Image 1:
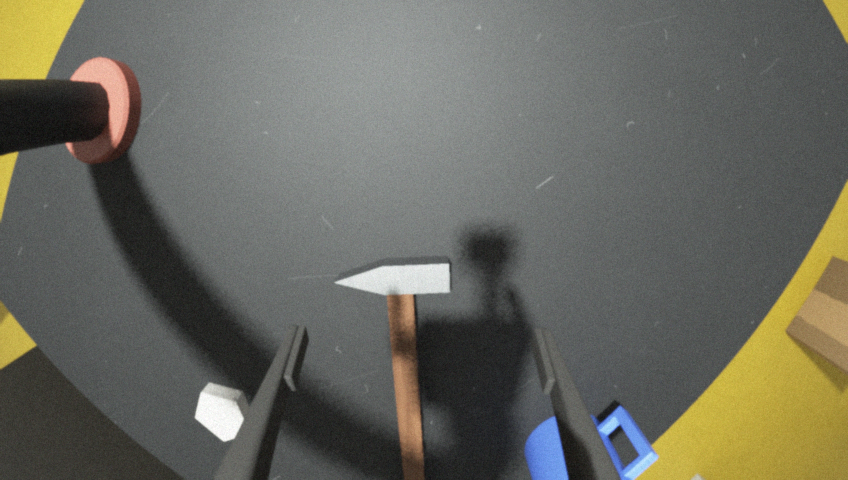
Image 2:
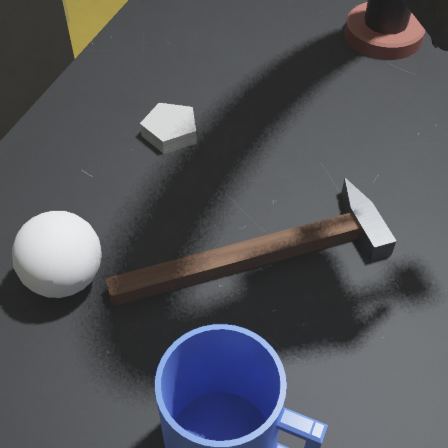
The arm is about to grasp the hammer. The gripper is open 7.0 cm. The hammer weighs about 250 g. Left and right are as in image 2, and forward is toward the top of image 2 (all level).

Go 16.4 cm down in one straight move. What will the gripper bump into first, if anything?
Nothing
